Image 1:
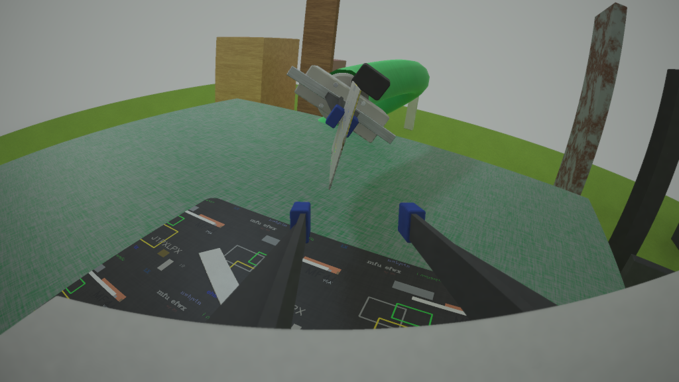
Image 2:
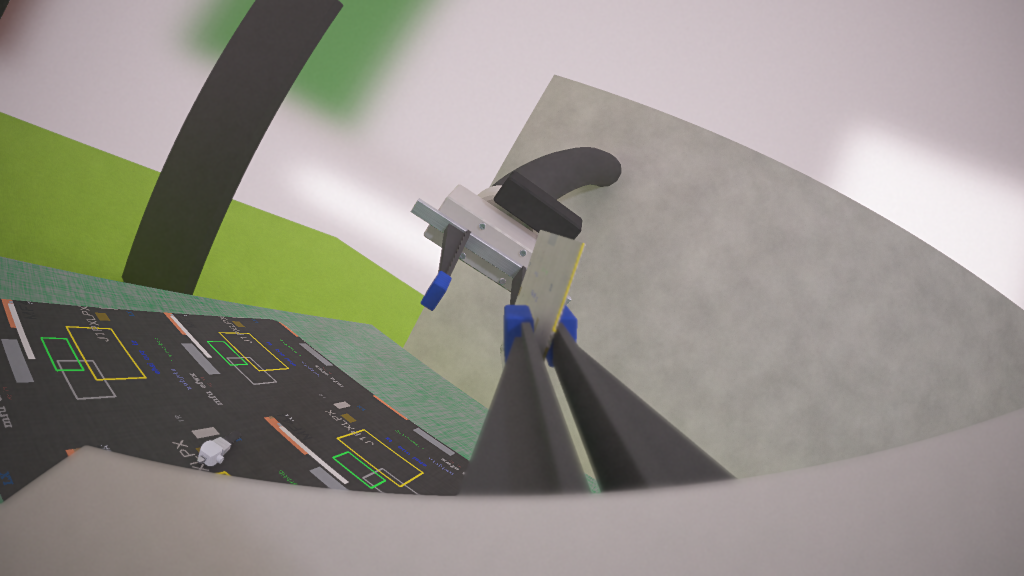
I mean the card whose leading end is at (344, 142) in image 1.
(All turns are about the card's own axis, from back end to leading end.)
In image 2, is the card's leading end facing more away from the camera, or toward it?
Away

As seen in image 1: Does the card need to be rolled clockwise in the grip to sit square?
Yes

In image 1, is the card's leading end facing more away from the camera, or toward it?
Toward
